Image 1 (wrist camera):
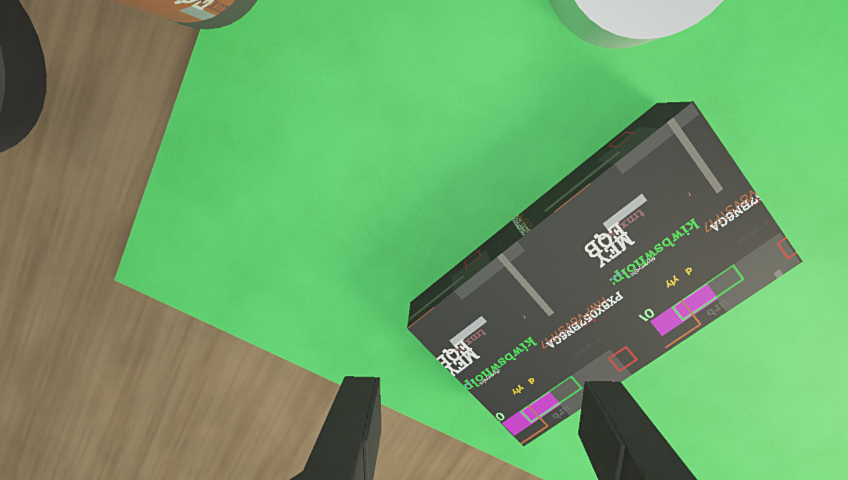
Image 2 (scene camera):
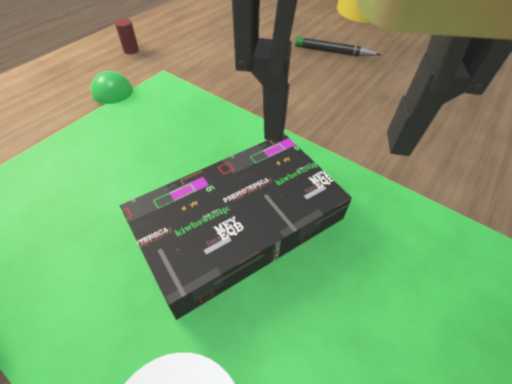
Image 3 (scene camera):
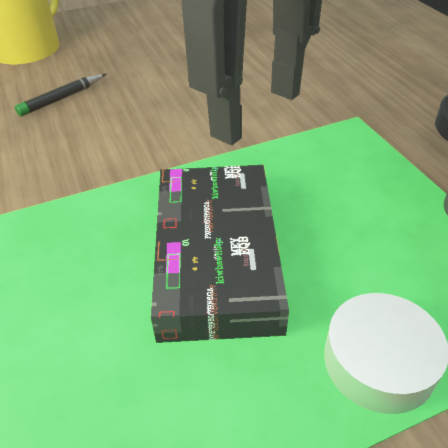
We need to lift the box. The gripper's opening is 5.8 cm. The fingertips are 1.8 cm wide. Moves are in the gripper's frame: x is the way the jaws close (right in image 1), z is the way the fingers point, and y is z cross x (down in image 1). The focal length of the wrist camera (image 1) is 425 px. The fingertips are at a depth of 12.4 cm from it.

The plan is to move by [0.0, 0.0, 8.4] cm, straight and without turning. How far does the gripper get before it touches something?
About 6.5 cm

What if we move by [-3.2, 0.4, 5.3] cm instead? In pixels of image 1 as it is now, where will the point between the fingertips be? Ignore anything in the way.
[390, 329]

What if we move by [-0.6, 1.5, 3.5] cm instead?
[452, 377]

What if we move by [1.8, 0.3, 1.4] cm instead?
[531, 384]

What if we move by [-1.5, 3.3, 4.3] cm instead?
[429, 402]

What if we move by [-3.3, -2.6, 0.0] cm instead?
[364, 324]

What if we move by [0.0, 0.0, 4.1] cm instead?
[469, 334]

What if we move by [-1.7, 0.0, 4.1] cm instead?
[425, 334]
